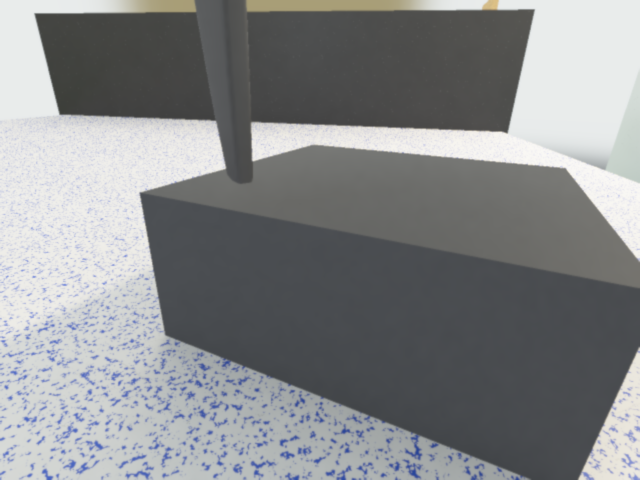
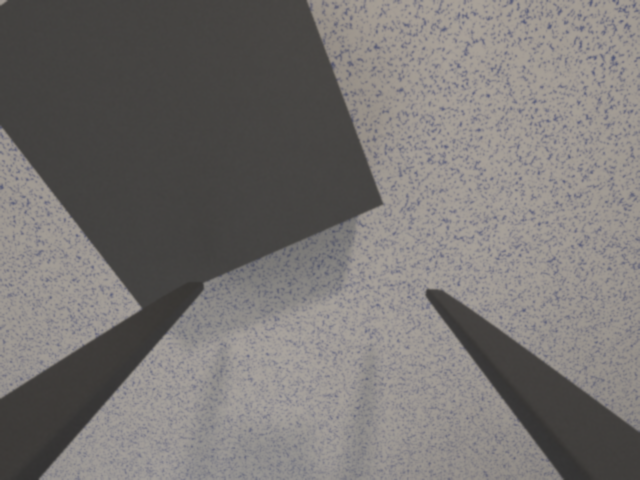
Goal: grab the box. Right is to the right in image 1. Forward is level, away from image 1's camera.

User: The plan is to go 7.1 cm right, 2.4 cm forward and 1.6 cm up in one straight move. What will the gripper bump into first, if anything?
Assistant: Nothing
